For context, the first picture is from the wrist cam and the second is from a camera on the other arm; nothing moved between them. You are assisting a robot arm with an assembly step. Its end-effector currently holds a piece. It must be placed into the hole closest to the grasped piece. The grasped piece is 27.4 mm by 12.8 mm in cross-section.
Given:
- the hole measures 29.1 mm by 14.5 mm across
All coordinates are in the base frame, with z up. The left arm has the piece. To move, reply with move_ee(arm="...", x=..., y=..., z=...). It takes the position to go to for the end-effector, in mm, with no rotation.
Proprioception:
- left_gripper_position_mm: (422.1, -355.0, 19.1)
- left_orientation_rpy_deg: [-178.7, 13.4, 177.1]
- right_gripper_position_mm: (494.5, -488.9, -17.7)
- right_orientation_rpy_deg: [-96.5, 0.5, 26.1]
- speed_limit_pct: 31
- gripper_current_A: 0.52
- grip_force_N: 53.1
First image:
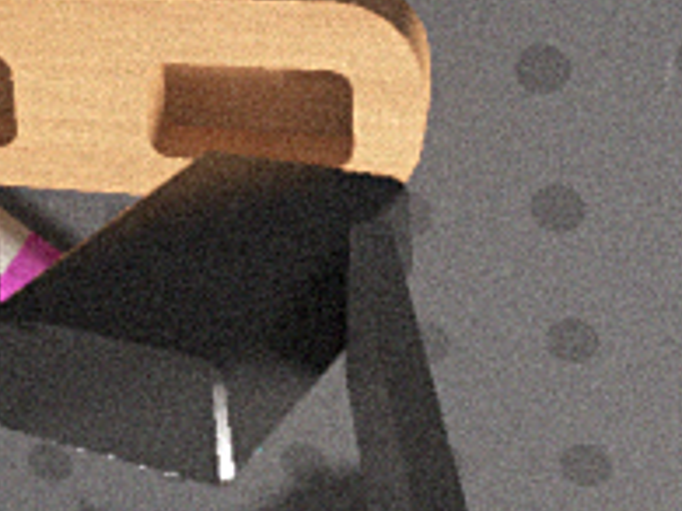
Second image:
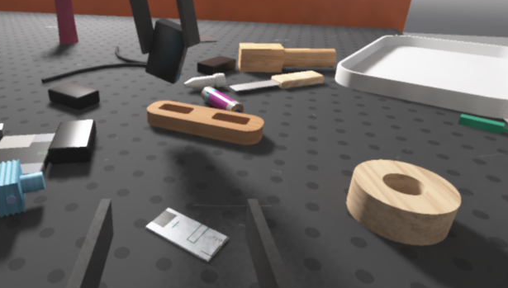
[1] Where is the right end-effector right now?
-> (494.5, -488.9, -17.7)

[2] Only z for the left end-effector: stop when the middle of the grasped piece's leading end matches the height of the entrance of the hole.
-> move_ee(arm="left", x=422.1, y=-355.0, z=-8.5)
